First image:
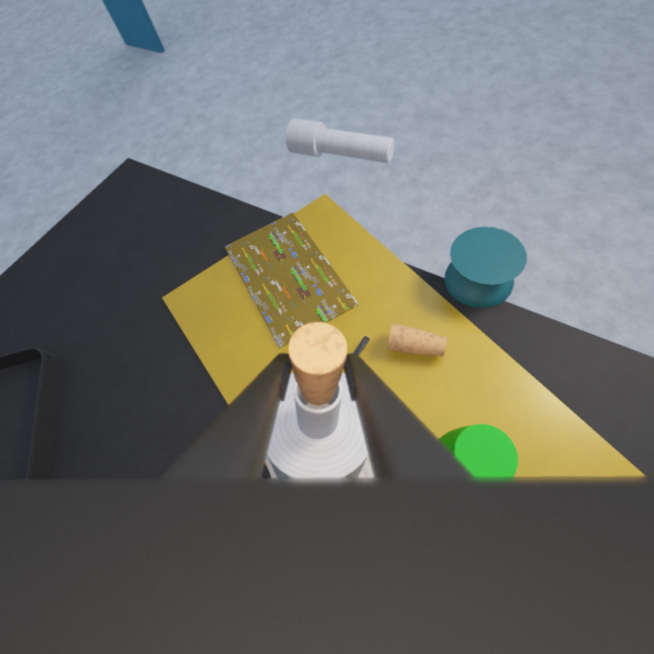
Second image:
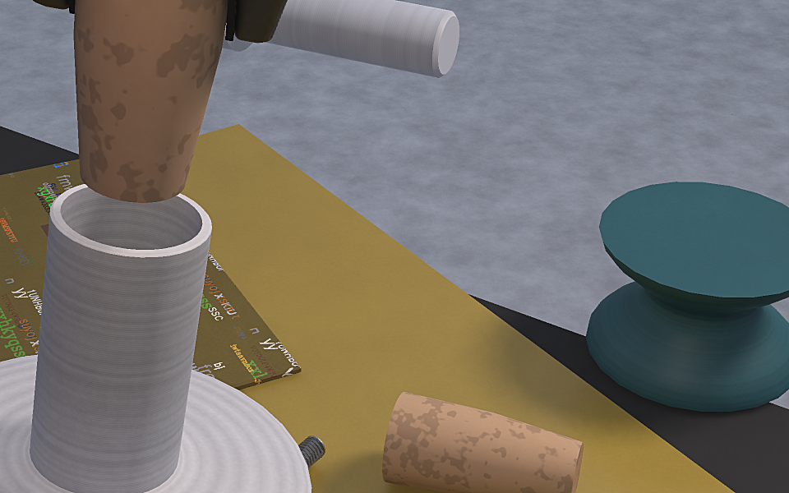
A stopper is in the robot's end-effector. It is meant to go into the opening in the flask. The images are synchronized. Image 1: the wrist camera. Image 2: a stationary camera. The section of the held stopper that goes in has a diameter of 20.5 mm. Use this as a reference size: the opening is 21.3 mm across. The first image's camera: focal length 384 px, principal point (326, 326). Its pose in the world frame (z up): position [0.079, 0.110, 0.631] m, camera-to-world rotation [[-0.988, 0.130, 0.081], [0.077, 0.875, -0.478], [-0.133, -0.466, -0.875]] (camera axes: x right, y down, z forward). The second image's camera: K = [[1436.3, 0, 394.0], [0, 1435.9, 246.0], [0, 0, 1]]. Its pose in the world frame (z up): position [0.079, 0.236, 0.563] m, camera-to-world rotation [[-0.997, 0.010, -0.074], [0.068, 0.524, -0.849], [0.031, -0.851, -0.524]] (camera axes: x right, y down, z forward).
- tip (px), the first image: (317, 389)
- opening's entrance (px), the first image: (318, 388)
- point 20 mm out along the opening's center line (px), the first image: (318, 371)
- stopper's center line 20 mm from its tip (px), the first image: (317, 372)
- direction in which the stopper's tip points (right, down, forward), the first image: [-0.02, 0.51, 0.86]
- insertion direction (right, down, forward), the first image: [-0.02, 0.53, 0.85]
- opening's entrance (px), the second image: (132, 215)
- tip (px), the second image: (133, 177)
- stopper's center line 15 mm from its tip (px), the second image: (143, 84)
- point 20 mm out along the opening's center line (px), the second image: (146, 94)
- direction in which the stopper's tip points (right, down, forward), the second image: [-0.18, 0.86, 0.48]
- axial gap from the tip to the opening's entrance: 8 mm
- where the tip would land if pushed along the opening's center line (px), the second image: (127, 227)
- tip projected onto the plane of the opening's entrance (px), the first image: (317, 396)
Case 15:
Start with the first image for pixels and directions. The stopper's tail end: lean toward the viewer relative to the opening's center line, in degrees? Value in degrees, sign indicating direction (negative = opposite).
2
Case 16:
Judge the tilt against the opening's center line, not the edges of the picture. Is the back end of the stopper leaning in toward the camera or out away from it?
toward
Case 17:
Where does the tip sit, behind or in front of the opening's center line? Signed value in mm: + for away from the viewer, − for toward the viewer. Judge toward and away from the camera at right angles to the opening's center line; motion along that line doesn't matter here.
-4
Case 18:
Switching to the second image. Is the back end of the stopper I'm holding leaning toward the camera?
Yes.
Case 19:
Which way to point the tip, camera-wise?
Toward the camera.
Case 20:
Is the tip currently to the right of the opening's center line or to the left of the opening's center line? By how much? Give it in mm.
0 mm
